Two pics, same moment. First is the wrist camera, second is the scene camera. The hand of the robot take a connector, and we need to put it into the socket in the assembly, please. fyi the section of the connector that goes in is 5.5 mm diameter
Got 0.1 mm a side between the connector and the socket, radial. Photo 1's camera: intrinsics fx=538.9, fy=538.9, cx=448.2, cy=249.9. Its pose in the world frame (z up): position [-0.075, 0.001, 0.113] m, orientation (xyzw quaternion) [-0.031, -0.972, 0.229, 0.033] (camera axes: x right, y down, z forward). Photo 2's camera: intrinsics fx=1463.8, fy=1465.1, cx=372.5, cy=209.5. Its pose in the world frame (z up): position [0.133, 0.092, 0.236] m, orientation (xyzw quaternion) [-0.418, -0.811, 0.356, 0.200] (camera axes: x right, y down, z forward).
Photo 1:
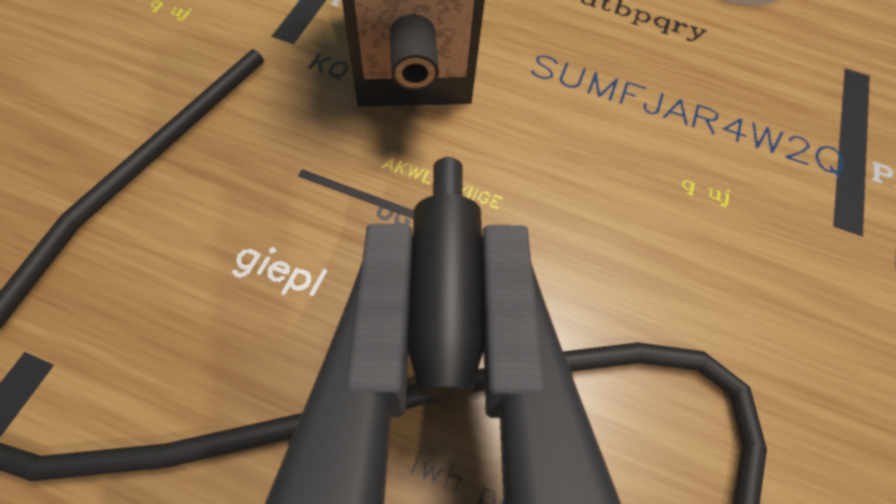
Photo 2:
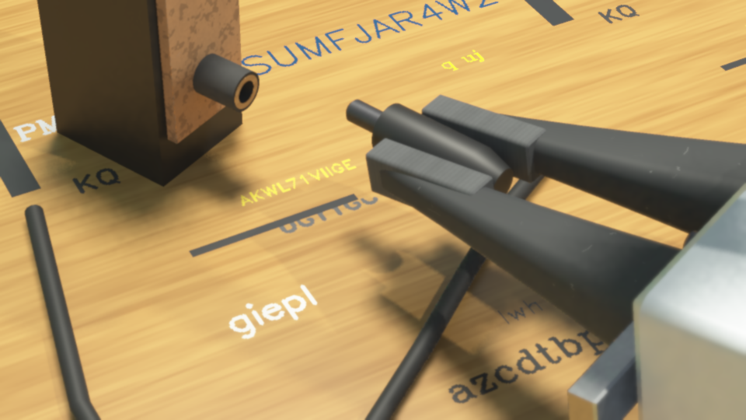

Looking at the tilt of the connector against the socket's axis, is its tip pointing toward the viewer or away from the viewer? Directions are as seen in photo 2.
away

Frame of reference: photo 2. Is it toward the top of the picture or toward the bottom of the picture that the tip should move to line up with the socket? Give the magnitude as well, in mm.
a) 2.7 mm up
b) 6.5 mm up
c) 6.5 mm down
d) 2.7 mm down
c

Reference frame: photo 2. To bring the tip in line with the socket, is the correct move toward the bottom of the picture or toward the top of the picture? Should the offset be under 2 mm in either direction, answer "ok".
down

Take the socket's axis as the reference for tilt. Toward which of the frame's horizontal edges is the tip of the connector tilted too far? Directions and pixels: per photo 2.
Toward the top edge

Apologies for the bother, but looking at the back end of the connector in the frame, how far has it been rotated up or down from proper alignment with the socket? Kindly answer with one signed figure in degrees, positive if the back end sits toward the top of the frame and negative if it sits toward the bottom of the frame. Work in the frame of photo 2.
-2°

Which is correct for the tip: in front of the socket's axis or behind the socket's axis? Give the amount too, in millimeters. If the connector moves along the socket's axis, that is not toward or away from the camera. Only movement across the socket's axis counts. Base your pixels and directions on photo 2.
behind, 0.5 mm

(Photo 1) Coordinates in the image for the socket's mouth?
(415, 73)

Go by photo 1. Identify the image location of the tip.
(448, 163)

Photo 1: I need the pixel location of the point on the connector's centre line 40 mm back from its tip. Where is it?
(445, 376)

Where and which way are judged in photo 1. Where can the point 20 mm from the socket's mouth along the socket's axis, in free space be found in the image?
(420, 148)

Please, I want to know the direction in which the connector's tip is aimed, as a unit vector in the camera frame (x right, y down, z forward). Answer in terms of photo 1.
[0.01, -0.88, 0.48]

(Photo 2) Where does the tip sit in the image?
(351, 109)

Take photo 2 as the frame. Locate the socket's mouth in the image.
(246, 91)

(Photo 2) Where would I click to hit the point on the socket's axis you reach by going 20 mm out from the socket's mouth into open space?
(314, 123)

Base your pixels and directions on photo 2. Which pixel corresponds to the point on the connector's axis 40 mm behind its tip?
(493, 180)

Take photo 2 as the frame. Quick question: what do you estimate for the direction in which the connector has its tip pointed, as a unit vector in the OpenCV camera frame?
[-0.77, -0.42, 0.49]

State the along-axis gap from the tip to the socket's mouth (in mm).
26.7 mm

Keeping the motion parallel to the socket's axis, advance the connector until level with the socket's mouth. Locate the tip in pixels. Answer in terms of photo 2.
(258, 67)

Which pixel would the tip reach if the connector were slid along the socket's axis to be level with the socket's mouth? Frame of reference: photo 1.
(438, 57)

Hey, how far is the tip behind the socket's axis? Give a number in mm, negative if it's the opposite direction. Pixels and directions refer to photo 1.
-4.0
